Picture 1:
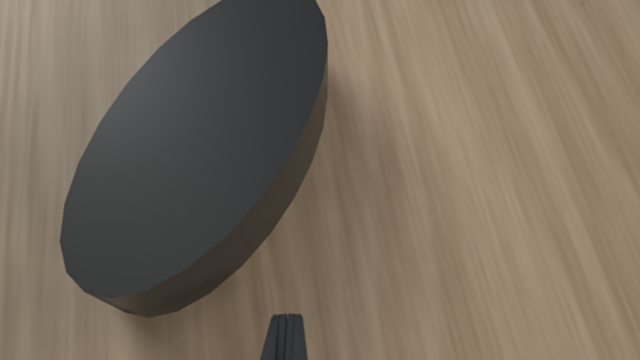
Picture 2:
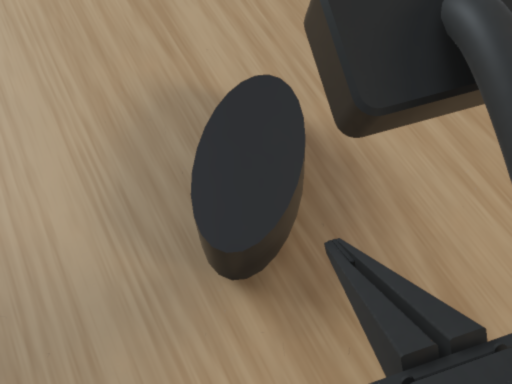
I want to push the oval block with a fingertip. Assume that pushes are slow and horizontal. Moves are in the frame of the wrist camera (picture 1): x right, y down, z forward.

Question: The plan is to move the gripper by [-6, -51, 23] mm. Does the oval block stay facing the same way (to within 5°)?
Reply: No.
